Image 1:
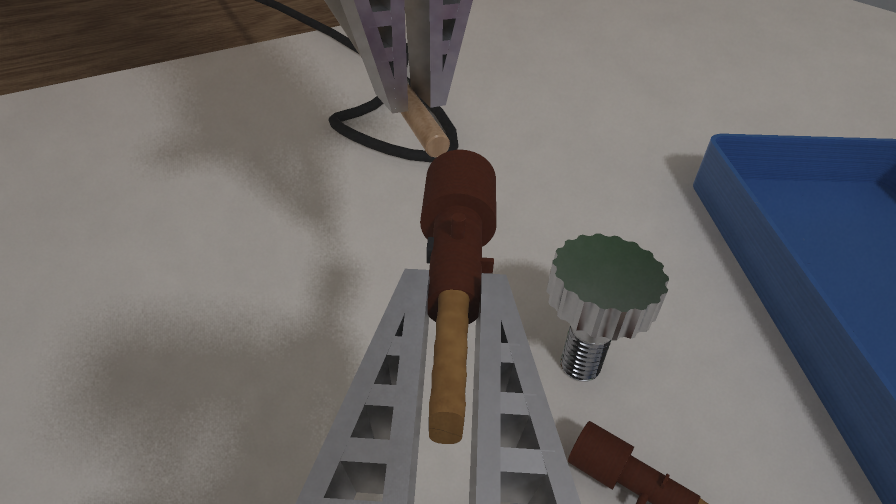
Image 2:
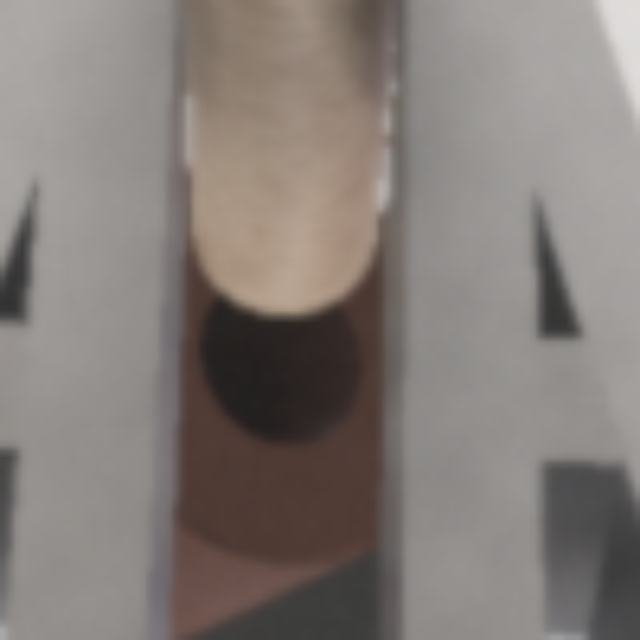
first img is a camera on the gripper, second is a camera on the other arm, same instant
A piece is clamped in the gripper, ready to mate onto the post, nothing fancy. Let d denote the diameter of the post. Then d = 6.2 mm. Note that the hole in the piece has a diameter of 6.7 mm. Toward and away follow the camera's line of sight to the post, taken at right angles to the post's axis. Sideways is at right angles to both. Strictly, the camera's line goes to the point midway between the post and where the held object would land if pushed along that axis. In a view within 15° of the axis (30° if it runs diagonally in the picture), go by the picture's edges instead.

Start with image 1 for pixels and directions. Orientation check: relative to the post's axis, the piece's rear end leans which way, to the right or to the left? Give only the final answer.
left
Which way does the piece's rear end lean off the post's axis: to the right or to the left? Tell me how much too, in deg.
20.8 degrees left
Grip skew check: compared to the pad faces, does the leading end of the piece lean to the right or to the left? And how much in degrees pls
0.0 degrees
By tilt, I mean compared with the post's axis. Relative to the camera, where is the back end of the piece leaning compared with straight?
Toward the camera
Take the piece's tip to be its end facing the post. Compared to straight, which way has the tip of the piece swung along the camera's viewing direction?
Away from the camera
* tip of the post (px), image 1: (438, 146)
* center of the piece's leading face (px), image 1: (461, 178)
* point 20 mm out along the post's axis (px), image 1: (471, 194)
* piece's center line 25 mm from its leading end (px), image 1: (456, 254)
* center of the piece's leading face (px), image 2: (282, 356)
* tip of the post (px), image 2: (285, 228)
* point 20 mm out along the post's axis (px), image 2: (281, 395)
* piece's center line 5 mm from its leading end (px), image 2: (227, 389)
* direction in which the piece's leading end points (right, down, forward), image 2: [0.42, -0.37, -0.83]
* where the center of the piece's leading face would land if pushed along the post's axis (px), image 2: (285, 234)
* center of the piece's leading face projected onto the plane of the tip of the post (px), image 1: (438, 146)
